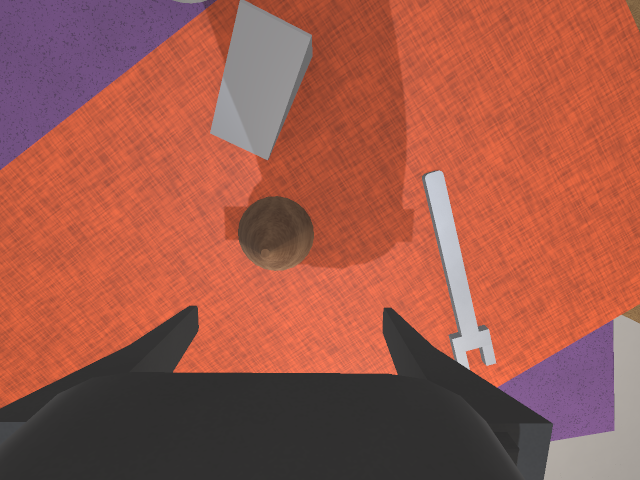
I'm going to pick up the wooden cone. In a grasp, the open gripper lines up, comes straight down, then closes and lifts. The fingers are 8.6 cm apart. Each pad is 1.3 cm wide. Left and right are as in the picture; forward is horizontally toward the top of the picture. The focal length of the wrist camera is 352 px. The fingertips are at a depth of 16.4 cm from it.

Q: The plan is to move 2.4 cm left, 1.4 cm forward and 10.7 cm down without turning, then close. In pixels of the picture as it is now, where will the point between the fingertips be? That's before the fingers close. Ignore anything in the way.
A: (267, 241)

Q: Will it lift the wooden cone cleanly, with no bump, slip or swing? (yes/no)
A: yes

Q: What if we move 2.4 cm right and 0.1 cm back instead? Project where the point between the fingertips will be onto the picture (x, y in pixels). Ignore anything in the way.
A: (342, 320)

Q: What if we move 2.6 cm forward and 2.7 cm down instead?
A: (293, 251)
